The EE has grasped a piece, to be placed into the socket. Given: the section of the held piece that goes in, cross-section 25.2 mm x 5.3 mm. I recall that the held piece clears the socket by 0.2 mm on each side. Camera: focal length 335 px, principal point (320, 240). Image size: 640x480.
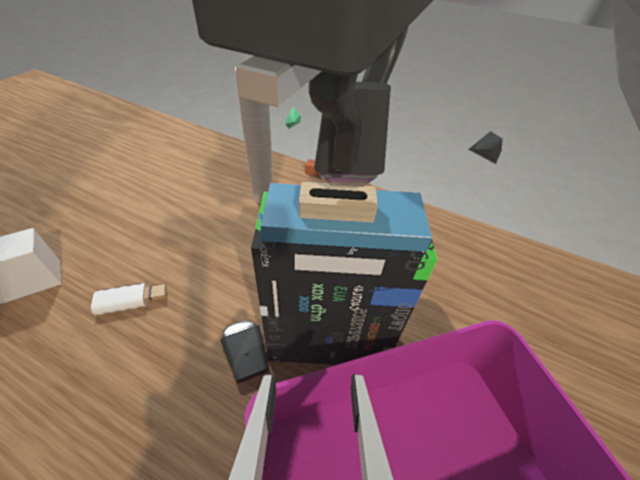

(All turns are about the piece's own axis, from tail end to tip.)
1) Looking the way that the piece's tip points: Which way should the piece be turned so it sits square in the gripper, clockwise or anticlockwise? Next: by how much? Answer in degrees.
clockwise, 25 deg
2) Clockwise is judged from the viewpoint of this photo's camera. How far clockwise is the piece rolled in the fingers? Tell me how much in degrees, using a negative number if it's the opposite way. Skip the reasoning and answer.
-25
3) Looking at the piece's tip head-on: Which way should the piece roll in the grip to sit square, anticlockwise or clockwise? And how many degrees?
anticlockwise, 25 deg
